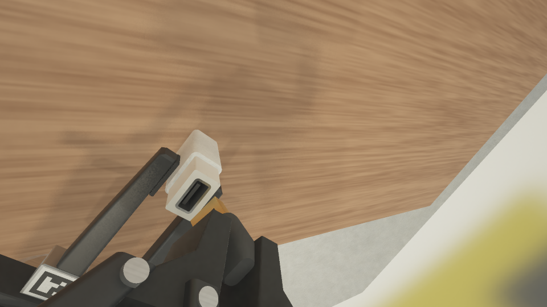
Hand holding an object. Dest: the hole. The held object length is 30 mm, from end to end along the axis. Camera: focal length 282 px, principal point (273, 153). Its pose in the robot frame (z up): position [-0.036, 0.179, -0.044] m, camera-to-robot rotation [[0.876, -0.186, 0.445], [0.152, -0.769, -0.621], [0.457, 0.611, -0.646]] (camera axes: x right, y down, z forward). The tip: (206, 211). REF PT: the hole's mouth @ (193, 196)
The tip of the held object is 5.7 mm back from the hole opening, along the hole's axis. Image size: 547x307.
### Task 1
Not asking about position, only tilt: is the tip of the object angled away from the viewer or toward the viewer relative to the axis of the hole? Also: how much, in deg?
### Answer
1.7° toward

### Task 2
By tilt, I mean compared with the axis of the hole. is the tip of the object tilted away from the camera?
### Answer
no

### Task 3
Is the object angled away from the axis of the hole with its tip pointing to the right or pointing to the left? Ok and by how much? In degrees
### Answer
15.0° left

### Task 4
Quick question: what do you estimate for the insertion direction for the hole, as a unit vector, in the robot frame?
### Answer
[0.26, -0.32, -0.91]

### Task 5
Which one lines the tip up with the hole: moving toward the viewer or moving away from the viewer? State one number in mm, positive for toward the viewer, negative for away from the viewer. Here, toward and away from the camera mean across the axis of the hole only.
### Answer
3.0

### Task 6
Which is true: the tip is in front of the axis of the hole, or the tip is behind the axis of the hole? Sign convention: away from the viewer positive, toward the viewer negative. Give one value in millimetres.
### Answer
3.0

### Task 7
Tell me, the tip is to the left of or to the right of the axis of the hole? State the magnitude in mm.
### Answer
4.6 mm right

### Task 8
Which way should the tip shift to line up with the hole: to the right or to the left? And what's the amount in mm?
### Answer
4.6 mm left

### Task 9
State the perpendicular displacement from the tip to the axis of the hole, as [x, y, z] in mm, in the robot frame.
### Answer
[-4.1, 2.9, -2.2]

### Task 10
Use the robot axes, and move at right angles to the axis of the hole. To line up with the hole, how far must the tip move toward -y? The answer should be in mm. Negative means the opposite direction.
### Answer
-2.9

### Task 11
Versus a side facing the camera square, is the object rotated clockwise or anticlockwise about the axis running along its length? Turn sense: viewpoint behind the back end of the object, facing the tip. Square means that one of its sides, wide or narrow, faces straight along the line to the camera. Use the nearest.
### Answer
anticlockwise

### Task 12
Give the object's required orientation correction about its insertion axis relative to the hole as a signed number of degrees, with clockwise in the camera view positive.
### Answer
-11.4°

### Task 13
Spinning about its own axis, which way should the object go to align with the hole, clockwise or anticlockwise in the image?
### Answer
It should go anticlockwise.

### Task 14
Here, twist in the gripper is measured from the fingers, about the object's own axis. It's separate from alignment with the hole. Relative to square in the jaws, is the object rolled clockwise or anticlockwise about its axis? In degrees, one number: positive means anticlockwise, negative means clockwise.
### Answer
-10.5

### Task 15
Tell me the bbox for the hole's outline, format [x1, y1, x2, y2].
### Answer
[177, 180, 209, 211]

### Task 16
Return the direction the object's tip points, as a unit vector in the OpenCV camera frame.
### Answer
[-0.48, -0.37, 0.80]

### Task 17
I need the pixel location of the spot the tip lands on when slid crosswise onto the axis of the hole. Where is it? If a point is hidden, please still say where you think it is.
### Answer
(192, 204)

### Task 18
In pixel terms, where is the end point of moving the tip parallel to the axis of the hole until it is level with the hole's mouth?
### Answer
(206, 202)
